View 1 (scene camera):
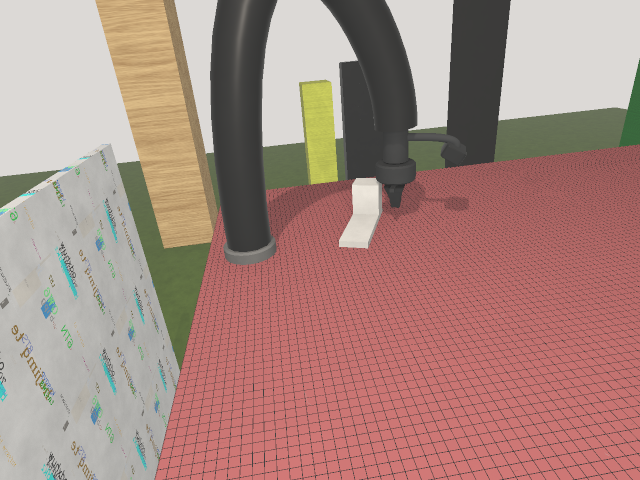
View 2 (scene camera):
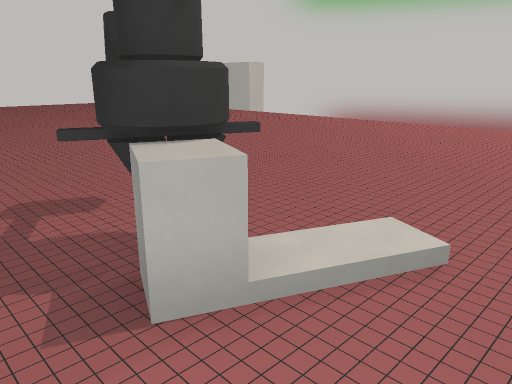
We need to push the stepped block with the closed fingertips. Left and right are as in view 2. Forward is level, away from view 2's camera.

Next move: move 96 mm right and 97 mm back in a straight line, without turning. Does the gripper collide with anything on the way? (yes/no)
yes
